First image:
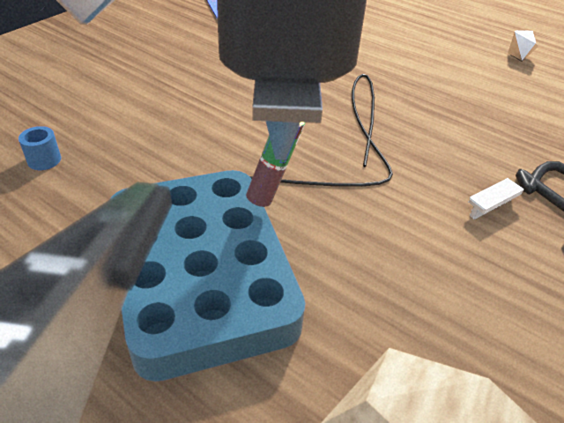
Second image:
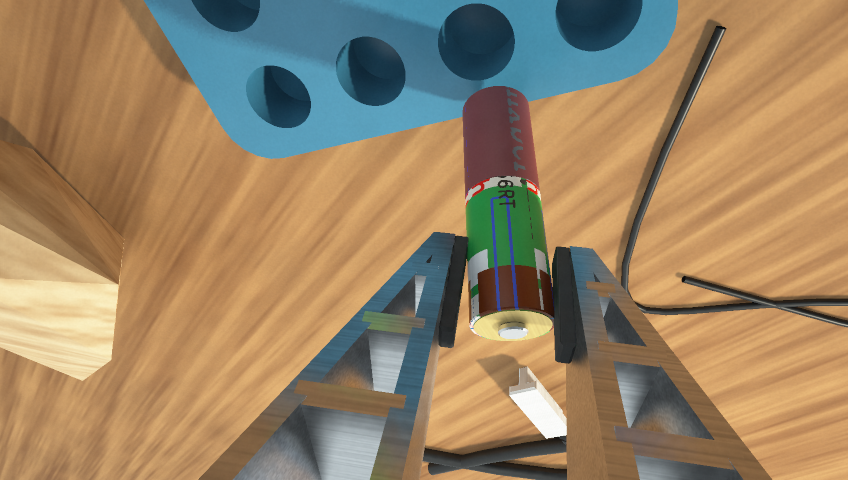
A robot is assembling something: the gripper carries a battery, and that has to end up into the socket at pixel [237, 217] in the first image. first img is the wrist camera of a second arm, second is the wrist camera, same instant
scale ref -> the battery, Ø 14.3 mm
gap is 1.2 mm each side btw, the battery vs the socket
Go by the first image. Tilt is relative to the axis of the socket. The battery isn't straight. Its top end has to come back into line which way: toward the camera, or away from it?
toward

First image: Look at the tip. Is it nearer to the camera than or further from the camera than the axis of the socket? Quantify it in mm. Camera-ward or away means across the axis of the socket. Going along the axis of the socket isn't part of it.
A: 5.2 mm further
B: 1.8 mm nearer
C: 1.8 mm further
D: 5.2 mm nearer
A
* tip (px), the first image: [258, 198]
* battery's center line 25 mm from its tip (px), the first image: [274, 160]
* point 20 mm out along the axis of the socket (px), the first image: [237, 189]
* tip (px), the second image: [495, 110]
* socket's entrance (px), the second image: [475, 43]
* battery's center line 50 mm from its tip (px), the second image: [512, 326]
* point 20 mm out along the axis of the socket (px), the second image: [466, 82]
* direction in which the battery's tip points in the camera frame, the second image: [0.02, -0.85, 0.53]
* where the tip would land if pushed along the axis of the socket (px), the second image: [497, 92]
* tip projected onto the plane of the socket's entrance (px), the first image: [258, 211]
